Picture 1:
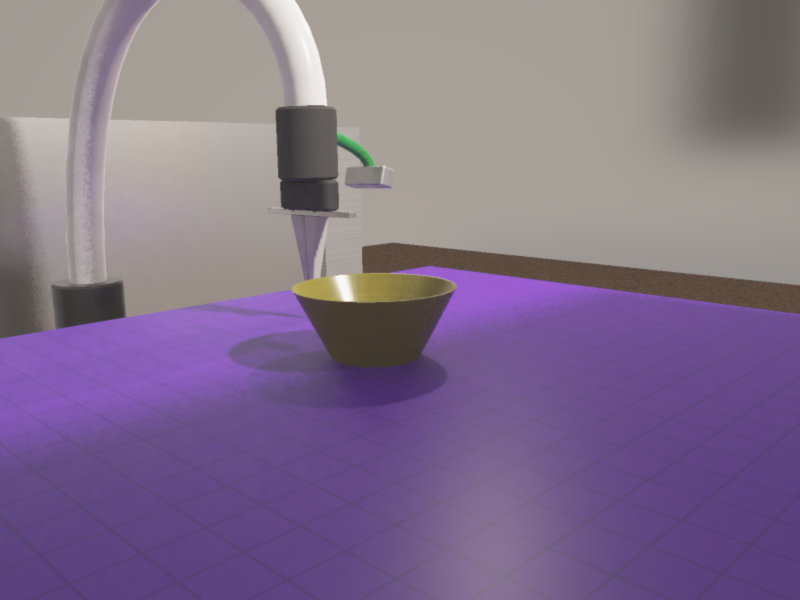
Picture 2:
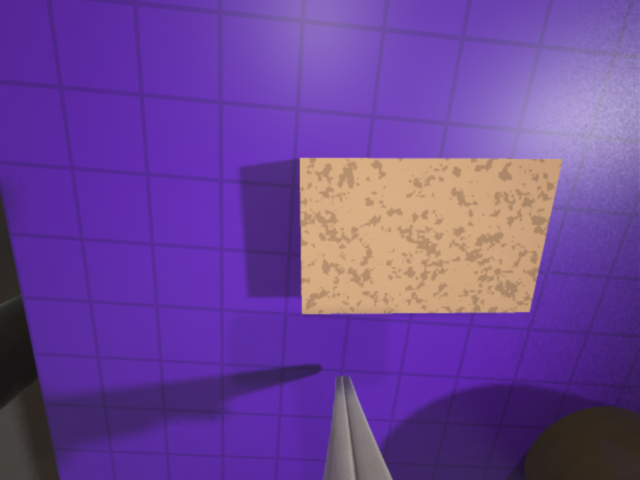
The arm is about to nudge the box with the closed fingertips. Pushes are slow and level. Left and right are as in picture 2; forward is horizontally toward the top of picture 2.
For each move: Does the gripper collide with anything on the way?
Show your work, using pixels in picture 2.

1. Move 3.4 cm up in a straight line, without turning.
Path of the gripper's tip: (342, 379) to (350, 440)
Height above the table: 1.3 cm to 4.7 cm
Nothing is in the way.
Answer: No
